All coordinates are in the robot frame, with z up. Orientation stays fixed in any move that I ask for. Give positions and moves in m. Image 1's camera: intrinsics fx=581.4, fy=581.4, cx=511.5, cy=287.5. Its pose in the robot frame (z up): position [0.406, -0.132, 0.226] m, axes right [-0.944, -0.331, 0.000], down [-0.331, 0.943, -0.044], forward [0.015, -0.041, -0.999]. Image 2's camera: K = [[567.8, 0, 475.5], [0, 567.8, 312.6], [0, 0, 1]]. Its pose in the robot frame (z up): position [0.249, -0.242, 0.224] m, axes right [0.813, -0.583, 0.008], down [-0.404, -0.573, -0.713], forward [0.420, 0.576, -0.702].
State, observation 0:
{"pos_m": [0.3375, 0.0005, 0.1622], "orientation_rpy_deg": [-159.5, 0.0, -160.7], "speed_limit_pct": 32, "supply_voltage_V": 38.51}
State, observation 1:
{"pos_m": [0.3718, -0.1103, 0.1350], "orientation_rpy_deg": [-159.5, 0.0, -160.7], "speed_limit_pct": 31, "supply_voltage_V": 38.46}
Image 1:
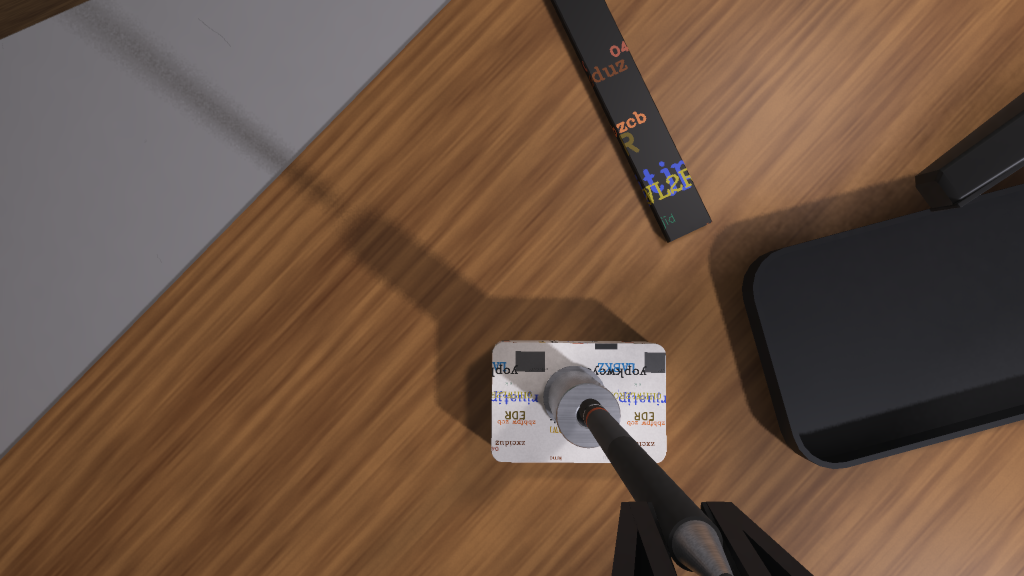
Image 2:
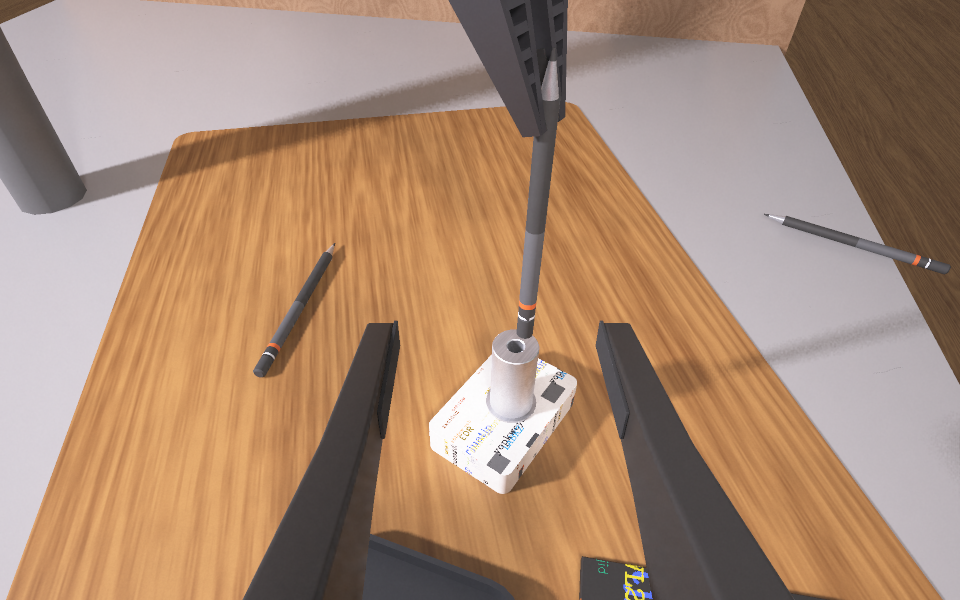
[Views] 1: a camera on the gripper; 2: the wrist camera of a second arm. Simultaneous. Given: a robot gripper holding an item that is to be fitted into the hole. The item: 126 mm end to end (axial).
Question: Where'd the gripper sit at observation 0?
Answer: [0.3375, 0.0005, 0.1622]
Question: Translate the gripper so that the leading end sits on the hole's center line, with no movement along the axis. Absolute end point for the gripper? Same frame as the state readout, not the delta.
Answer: [0.3699, -0.1071, 0.1350]
